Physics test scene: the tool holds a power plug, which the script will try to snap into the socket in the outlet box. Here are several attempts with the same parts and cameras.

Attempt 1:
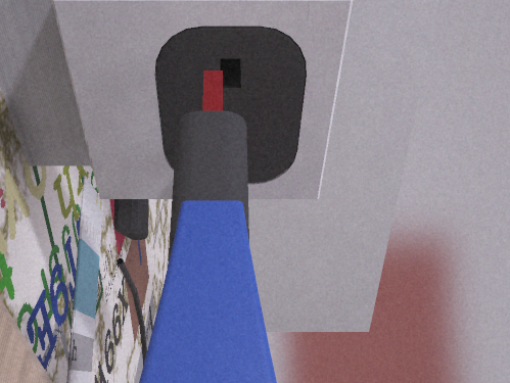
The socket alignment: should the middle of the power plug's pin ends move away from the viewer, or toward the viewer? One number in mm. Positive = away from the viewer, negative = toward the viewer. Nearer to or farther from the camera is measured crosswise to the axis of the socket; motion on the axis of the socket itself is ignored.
2.8
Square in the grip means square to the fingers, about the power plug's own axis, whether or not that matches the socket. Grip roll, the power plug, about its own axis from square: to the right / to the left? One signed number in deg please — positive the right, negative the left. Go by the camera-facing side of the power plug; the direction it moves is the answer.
0

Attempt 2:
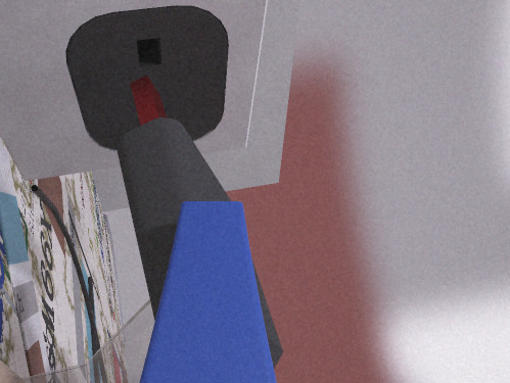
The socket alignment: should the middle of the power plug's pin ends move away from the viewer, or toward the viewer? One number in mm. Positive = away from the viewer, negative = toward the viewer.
-1.6
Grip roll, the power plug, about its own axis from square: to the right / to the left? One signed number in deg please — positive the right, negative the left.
-18

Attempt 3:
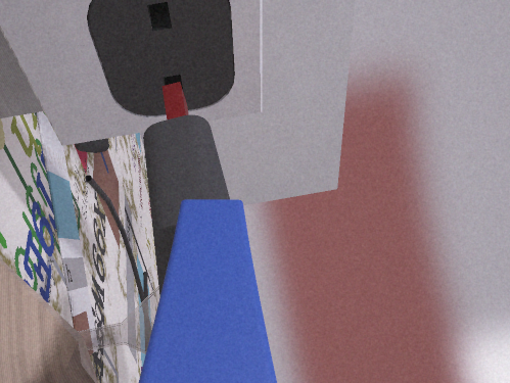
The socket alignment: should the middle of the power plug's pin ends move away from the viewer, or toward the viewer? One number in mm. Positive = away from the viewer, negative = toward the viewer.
-1.5
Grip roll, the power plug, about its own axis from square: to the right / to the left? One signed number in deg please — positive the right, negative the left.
-9

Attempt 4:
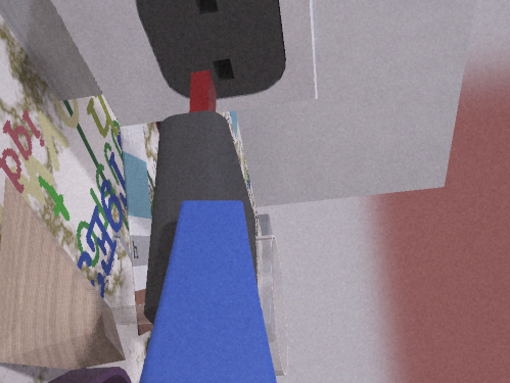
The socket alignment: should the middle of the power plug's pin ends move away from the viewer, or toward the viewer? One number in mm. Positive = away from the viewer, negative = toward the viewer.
0.2
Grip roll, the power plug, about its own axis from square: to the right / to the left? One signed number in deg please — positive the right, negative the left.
-11

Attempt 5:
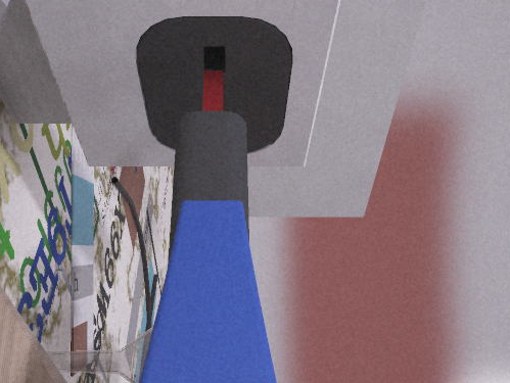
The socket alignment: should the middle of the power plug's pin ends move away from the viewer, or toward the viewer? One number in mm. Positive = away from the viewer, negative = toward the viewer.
0.0
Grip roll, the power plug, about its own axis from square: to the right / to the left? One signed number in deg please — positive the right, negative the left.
0

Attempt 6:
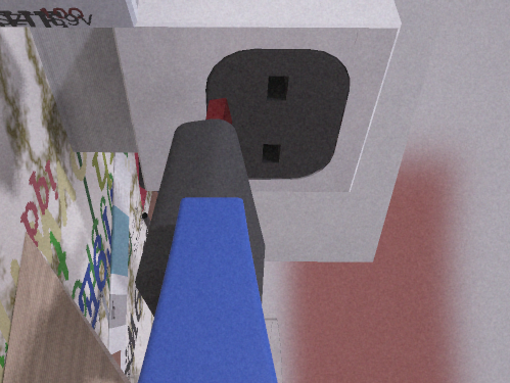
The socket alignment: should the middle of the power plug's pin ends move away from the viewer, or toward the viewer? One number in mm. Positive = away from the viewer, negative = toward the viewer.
0.9
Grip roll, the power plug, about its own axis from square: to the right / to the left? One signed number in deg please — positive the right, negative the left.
-14

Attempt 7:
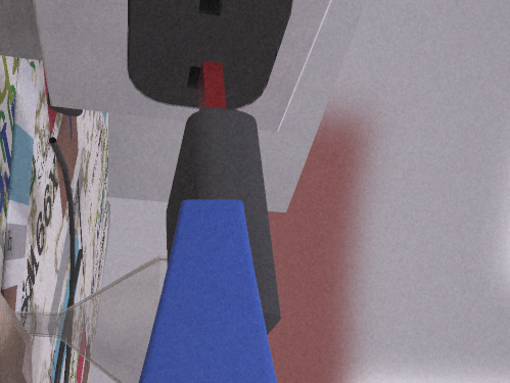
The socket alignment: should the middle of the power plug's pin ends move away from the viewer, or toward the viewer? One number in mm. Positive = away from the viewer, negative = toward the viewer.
-6.0
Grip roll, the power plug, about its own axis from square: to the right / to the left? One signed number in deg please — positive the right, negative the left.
12

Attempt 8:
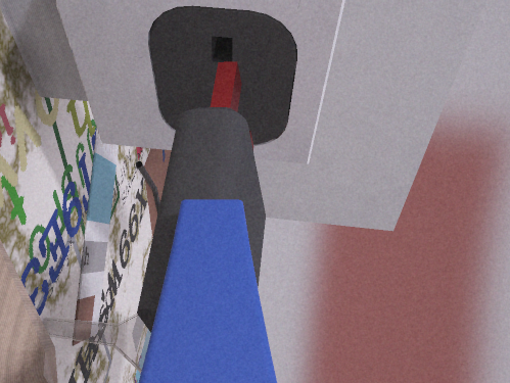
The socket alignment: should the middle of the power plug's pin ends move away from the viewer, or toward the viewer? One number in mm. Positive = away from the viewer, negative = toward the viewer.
6.3
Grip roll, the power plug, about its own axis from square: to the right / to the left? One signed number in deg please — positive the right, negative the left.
-9
